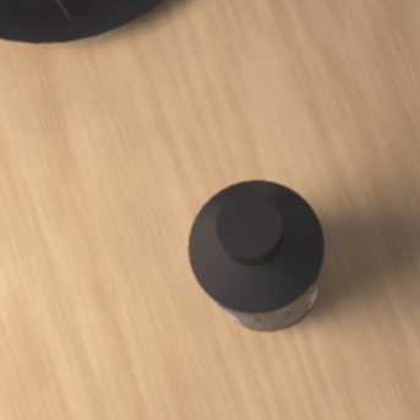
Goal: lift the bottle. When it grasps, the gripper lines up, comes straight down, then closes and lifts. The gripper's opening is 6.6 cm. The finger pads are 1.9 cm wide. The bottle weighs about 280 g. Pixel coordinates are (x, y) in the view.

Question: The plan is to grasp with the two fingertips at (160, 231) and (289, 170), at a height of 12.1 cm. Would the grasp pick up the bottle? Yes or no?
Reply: No
